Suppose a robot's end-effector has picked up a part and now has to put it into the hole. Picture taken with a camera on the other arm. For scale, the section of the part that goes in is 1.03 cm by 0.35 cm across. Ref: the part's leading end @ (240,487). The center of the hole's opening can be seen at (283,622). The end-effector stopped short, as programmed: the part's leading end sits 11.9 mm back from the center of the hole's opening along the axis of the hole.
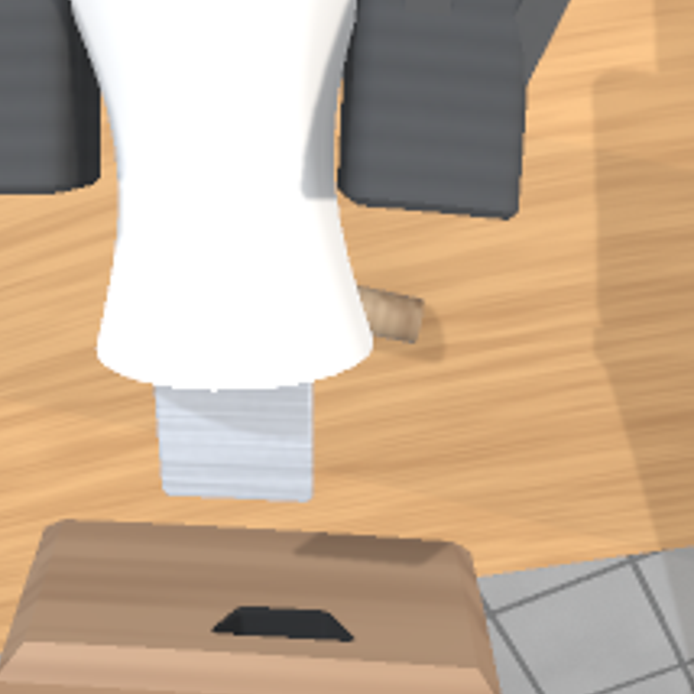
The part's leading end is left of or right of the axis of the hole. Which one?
Left

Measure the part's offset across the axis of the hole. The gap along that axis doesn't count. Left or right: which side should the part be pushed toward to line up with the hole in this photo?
right

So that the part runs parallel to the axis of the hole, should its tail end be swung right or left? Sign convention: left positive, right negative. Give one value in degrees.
-4

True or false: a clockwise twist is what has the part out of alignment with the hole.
True

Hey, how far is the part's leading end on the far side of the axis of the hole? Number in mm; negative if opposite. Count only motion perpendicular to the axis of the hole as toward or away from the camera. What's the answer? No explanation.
-1.1

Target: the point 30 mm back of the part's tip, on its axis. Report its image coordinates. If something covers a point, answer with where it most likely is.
(218,42)

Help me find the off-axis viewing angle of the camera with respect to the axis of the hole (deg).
55°

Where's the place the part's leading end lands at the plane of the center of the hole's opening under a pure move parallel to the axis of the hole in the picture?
(234,627)

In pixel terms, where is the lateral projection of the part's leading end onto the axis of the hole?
(293,482)

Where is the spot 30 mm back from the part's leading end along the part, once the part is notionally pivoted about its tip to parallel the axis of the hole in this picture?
(254,43)

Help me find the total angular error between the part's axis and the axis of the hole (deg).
4°
